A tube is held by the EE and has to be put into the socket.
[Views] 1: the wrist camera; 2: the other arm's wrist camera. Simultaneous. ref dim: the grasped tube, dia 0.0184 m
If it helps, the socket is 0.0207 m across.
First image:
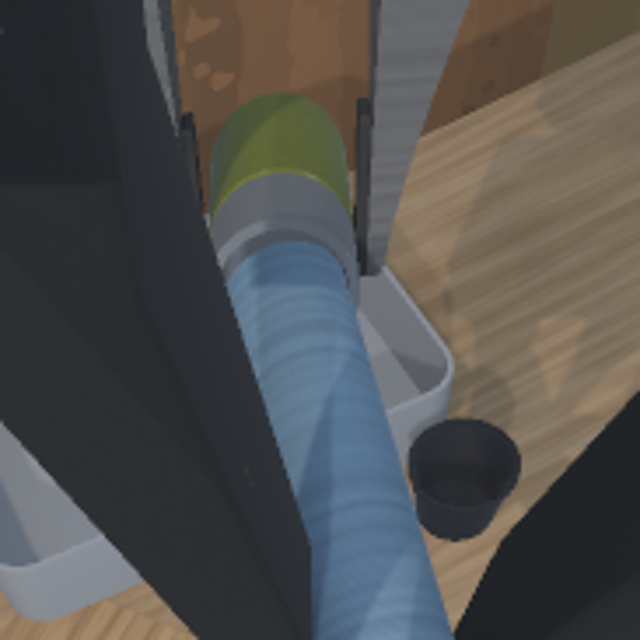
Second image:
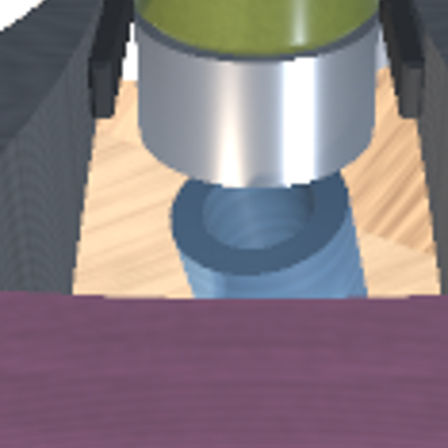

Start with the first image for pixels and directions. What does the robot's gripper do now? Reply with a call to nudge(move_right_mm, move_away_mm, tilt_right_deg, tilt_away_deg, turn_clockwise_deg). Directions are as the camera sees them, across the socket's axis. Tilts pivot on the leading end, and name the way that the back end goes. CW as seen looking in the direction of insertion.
nudge(-0.1, 4.3, -10, -13, 0)
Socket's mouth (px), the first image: x=282, y=299
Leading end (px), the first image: x=283, y=297
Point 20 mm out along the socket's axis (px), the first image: x=284, y=378
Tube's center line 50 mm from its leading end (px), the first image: x=361, y=589
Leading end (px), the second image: x=258, y=206
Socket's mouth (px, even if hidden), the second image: x=256, y=124
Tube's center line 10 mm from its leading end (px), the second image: x=274, y=267
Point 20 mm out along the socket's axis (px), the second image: x=256, y=279
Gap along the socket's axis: 7.2 mm
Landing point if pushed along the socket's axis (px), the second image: x=258, y=146
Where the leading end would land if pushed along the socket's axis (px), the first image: x=282, y=270
